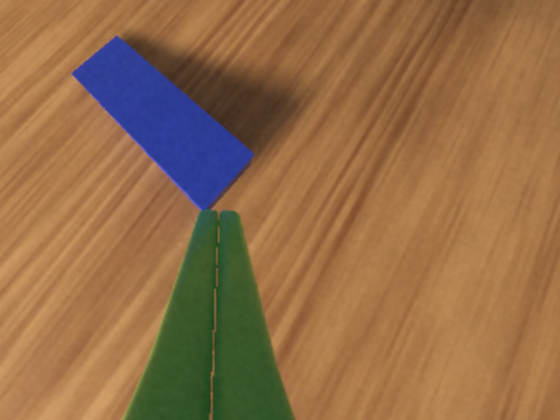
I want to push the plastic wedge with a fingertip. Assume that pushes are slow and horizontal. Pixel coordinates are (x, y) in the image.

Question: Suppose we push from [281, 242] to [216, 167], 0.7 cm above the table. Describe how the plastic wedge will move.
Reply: It slides along with almost no turn.
